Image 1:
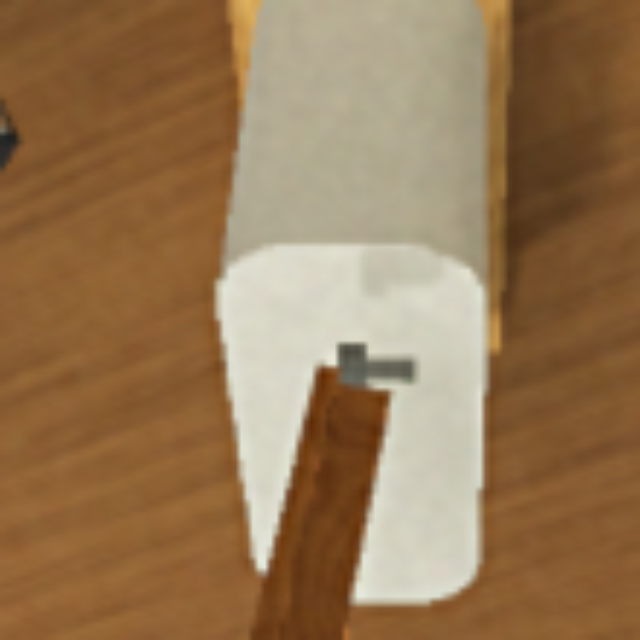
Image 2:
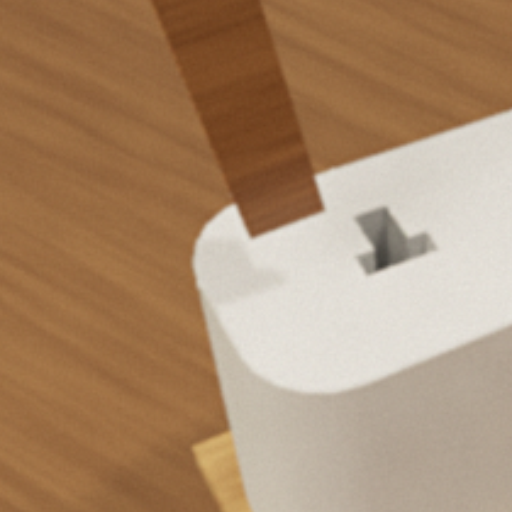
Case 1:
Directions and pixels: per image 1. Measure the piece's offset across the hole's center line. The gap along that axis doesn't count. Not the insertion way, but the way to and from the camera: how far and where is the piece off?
12.4 mm too close to the camera

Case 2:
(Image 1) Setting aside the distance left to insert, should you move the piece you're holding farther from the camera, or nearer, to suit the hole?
Farther

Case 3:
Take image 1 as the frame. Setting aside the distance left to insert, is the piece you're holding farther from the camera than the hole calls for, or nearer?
Nearer

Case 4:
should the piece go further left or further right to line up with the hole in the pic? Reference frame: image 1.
further right

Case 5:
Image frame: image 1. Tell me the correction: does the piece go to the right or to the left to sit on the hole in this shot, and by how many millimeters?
To the right, 2.4 millimeters

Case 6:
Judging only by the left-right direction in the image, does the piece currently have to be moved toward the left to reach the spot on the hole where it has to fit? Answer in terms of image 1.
No

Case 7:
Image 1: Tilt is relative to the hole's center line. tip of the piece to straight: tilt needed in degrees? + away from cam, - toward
-8°

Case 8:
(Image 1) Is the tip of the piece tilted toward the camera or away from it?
away

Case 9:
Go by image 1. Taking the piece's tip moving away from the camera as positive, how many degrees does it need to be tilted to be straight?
-8°

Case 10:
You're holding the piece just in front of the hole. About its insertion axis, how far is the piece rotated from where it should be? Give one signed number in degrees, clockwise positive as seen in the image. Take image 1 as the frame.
+4°

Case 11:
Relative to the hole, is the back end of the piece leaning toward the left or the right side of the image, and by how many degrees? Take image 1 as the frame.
Toward the left side, 6 degrees

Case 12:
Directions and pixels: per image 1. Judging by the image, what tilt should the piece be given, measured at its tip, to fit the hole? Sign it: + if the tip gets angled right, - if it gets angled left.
-6°

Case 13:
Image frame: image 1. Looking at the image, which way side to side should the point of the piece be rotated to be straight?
Left
